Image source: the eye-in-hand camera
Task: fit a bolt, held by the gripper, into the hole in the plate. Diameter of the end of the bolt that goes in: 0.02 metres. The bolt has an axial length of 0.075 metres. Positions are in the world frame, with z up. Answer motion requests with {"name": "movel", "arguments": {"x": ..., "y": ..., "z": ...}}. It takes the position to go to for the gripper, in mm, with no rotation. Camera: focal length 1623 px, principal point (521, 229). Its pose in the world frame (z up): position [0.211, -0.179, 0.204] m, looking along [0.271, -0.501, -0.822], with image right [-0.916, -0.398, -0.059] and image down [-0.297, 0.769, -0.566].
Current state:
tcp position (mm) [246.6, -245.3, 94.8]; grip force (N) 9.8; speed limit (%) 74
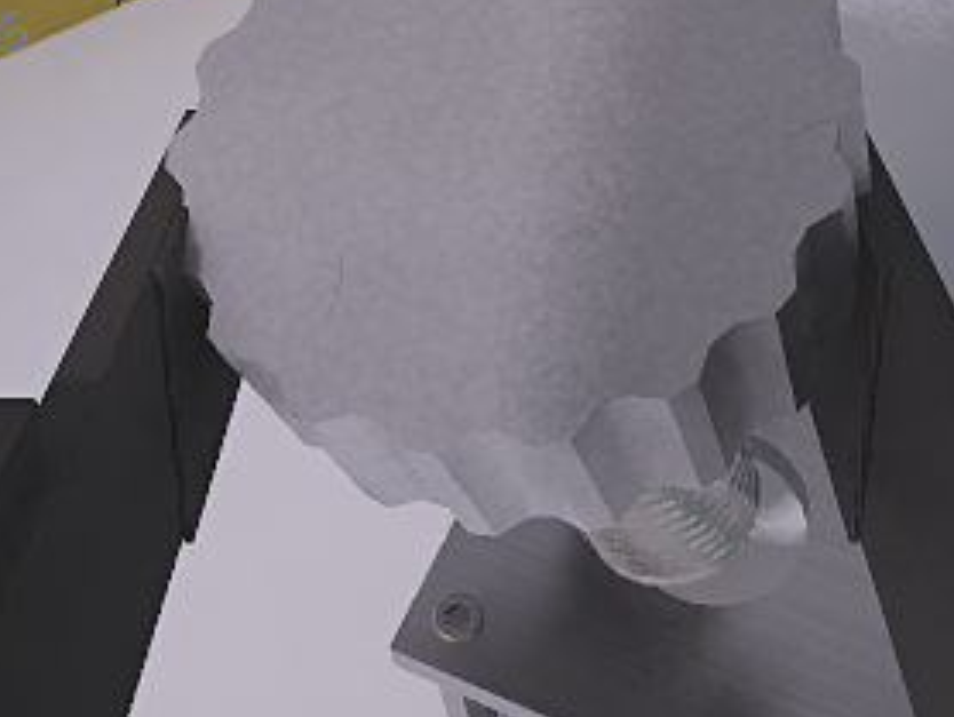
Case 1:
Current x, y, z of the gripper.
[246.6, -245.3, 94.8]
